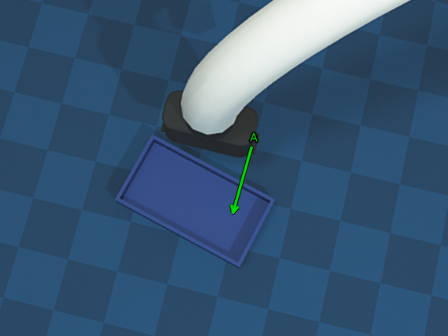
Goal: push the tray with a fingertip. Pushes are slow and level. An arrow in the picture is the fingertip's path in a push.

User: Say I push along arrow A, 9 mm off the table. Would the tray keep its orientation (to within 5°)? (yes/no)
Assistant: no
